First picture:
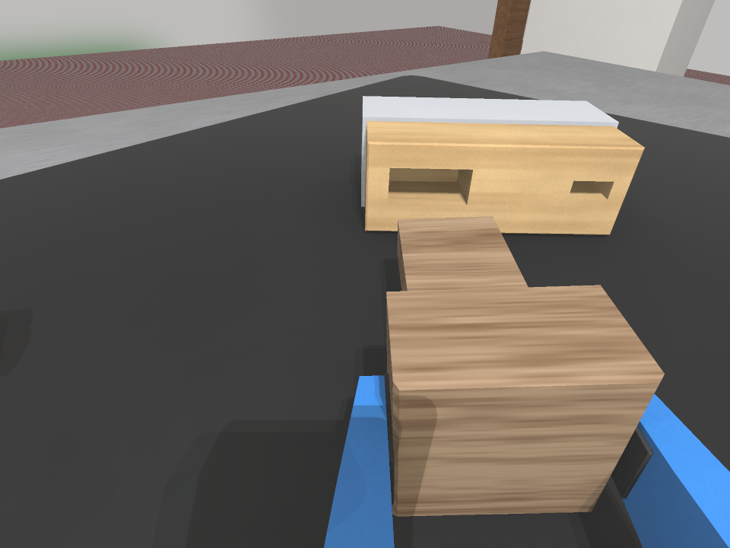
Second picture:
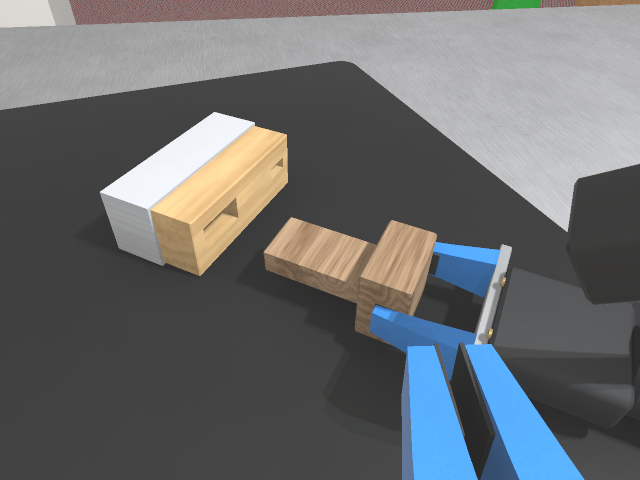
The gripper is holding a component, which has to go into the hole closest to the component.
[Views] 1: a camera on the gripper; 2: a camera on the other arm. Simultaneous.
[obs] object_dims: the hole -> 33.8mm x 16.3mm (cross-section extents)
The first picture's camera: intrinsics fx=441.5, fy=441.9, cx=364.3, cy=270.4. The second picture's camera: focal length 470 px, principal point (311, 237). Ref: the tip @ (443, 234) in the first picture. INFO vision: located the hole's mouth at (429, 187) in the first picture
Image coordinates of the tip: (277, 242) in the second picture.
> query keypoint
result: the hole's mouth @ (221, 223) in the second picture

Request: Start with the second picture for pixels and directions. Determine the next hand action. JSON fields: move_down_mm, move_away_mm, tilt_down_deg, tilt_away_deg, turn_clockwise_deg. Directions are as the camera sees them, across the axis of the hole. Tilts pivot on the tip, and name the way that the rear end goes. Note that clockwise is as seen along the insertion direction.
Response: {"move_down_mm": 0.1, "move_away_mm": 0.1, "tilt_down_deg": 0, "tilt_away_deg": 0, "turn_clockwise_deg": 3}
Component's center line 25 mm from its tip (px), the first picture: (455, 277)
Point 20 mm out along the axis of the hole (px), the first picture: (436, 210)
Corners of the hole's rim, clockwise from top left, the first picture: (389, 167), (473, 169), (466, 205), (387, 204)
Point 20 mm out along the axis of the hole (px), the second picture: (250, 233)
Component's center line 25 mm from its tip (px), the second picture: (316, 255)
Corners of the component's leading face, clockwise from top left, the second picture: (288, 219), (289, 233), (265, 266), (263, 251)
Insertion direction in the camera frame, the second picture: [-0.90, -0.30, 0.32]
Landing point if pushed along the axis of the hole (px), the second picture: (221, 223)
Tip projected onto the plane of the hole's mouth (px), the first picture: (429, 187)
